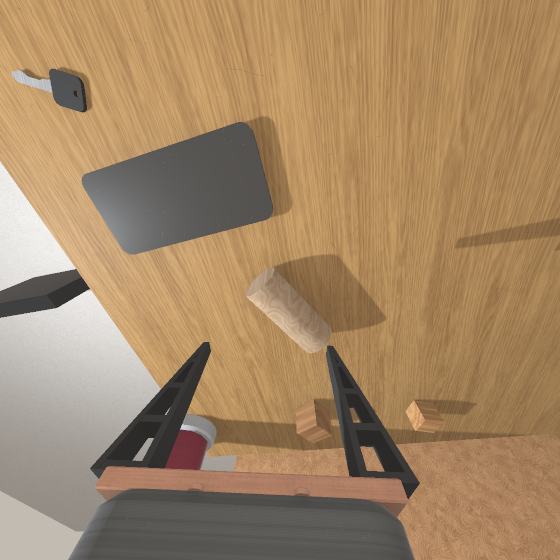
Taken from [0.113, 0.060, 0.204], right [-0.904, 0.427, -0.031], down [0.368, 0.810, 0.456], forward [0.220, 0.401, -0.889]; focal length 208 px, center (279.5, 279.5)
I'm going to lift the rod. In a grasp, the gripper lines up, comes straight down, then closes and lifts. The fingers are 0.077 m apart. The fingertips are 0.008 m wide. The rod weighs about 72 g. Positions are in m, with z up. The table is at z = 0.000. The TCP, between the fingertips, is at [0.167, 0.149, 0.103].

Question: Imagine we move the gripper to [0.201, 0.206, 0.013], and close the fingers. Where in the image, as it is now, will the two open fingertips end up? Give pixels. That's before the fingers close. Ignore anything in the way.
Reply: [238, 331] and [302, 333]

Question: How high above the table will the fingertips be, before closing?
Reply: 0.013 m

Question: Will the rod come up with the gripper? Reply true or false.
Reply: false
